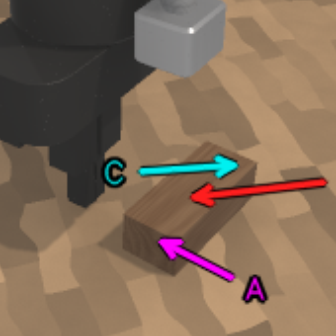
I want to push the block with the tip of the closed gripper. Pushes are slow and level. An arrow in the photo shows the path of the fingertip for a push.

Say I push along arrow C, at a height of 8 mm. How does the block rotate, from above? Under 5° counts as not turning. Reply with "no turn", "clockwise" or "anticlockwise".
clockwise
